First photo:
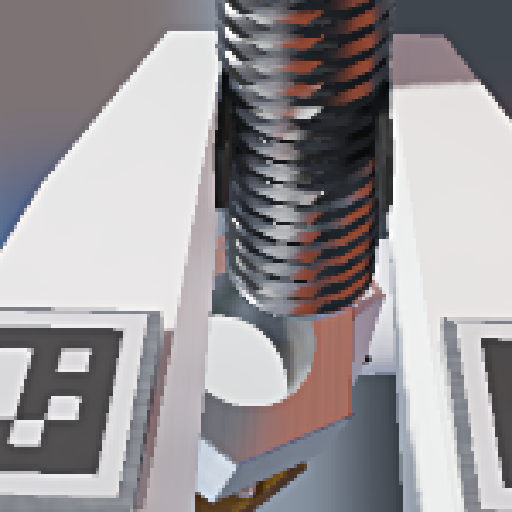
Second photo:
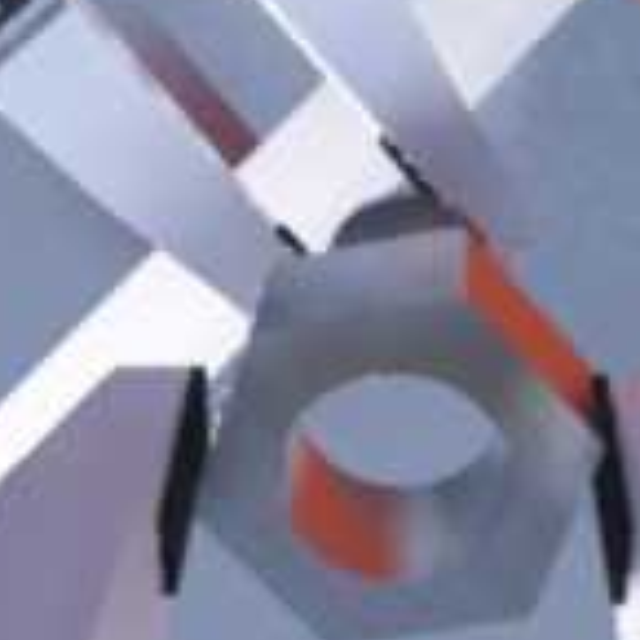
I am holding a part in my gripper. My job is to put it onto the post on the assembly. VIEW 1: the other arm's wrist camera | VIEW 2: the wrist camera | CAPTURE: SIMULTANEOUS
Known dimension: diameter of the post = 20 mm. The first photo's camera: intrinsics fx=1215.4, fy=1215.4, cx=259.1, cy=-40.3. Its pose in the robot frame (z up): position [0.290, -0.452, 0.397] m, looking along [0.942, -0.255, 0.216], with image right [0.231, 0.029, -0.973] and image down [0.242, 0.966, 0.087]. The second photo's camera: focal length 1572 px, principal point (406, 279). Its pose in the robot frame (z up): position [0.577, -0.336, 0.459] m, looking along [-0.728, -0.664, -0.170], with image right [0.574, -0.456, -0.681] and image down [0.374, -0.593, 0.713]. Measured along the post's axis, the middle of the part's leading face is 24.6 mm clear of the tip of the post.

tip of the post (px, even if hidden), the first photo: (301, 263)
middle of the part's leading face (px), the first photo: (247, 336)
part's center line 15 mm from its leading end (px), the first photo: (225, 374)
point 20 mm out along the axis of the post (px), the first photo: (299, 361)
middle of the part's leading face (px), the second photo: (400, 394)
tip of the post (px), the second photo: (407, 277)
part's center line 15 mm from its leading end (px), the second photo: (395, 469)
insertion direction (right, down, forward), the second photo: [0.00, -0.02, 1.00]
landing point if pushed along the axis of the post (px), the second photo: (400, 373)
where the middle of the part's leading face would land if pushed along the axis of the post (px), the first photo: (244, 218)
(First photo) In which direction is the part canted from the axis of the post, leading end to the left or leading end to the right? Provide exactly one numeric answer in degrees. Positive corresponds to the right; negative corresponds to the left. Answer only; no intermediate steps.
14
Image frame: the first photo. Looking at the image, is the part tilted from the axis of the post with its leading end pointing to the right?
yes
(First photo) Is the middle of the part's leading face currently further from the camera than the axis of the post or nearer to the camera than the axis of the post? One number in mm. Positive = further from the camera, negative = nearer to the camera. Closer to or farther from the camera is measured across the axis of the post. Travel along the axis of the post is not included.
7.9
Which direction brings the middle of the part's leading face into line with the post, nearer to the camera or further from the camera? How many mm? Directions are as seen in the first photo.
nearer, 7.9 mm
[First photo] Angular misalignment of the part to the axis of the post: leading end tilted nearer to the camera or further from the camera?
nearer
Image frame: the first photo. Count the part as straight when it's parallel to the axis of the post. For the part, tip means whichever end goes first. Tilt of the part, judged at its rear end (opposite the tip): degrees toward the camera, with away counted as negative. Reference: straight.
-15°
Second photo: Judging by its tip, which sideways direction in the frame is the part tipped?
Right
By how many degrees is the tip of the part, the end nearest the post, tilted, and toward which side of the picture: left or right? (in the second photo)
2° to the right
